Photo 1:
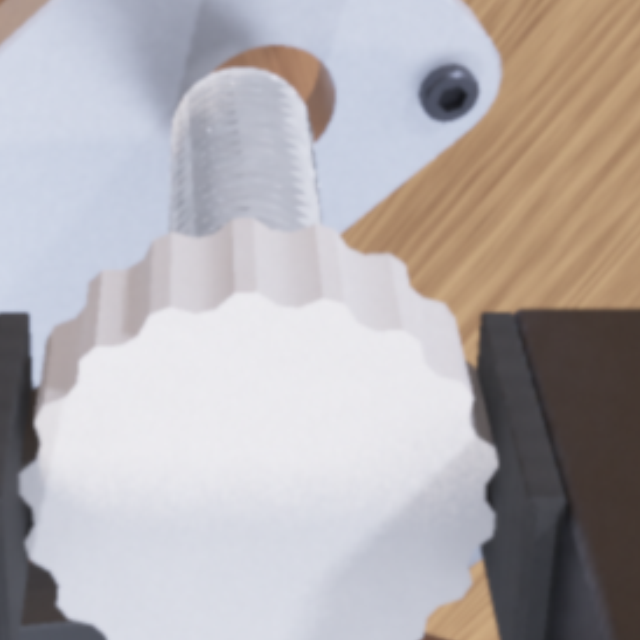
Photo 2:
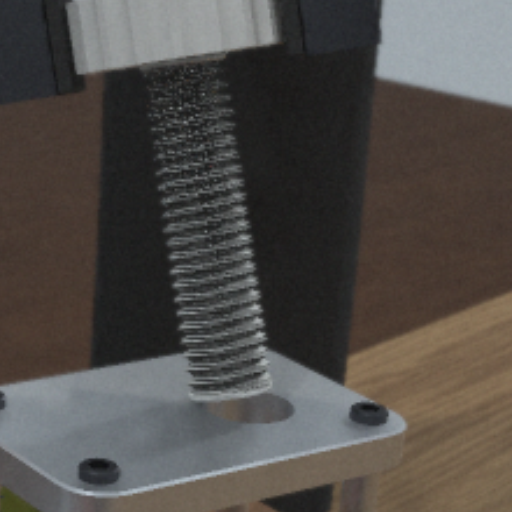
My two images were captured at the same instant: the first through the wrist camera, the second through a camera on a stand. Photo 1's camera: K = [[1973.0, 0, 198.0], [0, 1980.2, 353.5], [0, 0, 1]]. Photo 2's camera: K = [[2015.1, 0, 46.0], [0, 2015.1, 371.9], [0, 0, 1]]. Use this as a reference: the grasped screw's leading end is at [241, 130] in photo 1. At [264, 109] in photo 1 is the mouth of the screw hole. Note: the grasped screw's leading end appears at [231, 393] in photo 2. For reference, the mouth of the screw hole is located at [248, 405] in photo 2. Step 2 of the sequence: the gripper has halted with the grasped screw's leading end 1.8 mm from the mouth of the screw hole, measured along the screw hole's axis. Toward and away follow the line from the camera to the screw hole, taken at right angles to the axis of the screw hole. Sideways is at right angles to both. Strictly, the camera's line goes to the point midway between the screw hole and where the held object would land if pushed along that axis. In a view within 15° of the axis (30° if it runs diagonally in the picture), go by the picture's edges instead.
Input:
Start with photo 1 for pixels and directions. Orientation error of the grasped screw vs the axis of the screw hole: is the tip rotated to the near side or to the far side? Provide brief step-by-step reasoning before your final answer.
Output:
Tip at [241, 130]
50 mm back along its center line: [256, 456]
If it were straight, that would be at [433, 558]
The difference has a component of 138.6 px to the near side
At about 10.38 px/mm, that's 138.6 / 10.38 = 13.4 mm
Its back end leans asin(13.4 / 50) = 16° that way, so its tip points to the far side
=> Far side
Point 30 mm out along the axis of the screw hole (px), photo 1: [370, 335]
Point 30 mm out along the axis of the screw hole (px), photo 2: [268, 194]
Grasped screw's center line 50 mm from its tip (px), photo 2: [177, 27]
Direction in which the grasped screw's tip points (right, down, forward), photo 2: [0.16, 0.98, 0.13]
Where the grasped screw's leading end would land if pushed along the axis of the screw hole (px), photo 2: [230, 405]
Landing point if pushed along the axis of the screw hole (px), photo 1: [235, 118]
